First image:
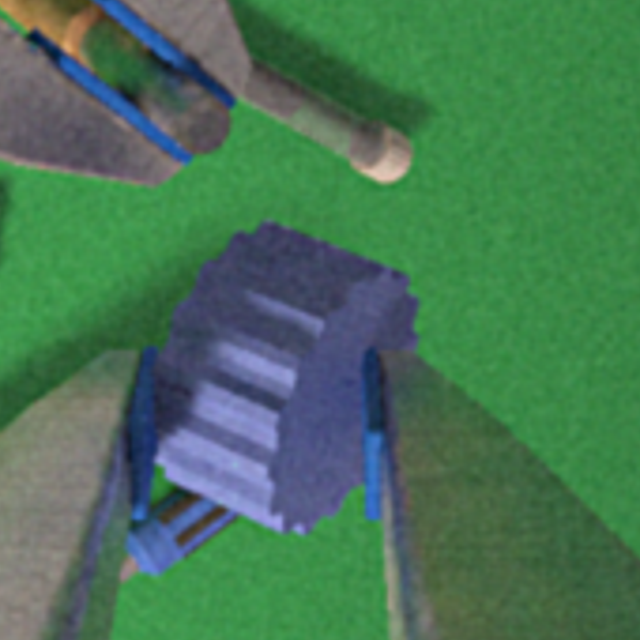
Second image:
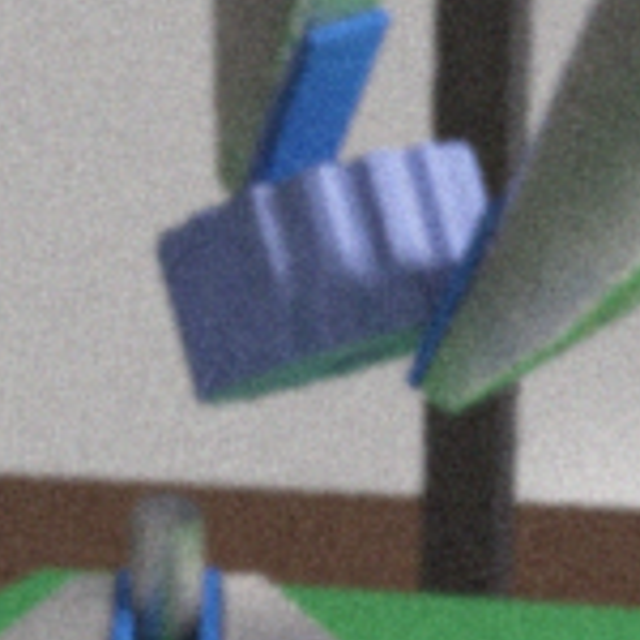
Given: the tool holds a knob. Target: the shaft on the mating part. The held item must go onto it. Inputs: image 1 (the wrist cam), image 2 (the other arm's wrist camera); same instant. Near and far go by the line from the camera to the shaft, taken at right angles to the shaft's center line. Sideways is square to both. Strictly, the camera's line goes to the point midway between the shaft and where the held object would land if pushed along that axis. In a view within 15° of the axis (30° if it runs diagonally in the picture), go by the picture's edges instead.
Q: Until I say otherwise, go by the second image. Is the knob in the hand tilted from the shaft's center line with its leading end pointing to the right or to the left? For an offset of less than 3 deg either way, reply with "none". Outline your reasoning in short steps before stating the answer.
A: Leading end at (355, 358)
10 mm back along its center line: (324, 246)
If it were straight, that would be at (359, 245)
The difference has a component of 33.4 px to the left
At about 11.69 px/mm, that's 33.4 / 11.69 = 2.9 mm
Its back end leans asin(2.9 / 10) = 17° that way, so its leading end points to the right
So: Right
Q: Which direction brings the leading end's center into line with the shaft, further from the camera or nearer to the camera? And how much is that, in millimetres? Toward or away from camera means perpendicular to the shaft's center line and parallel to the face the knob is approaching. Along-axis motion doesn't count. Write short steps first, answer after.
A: The second image: leading end at (355, 358), shaft at (166, 504)
The first image: leading end at (228, 352), shaft at (208, 130)
Let g be the gap along the axis, d the offset away from the second image's camera, and s the offset to the right in the second image
s ≈ 15.9 mm
In the second image it looks 12.3 mm out along the axis: 0.92 g + 0.4 d - 0.02 s = 12.3
In the first image it looks 15.7 mm out along the axis: 0.54 g + 0.84 d - 0.02 s = 15.7
Solving: g = 7.5 mm, d = 14.2 mm
So: Nearer, 14.2 mm
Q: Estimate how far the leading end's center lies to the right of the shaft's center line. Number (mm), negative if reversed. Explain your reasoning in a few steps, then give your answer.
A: Leading end at (355, 358), shaft at (166, 504)
Gap along the axis ≈ 7.7 mm
Pushed straight on, it lands at (352, 441)
Its miss has a component of 186.0 px to the right
Scale that way ≈ 11.69 px/mm
Offset = 186.0 / 11.69 = 15.9 mm
So: +15.9
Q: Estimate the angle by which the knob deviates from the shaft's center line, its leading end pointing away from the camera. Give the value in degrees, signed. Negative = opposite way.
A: -26
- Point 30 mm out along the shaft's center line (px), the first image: (352, 246)
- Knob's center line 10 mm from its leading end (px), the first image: (311, 388)
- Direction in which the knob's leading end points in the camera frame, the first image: [-0.83, -0.36, 0.43]
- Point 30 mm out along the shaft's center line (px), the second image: (162, 140)
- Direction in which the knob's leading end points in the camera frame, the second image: [0.27, 0.96, 0.02]
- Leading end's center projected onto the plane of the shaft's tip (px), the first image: (197, 320)
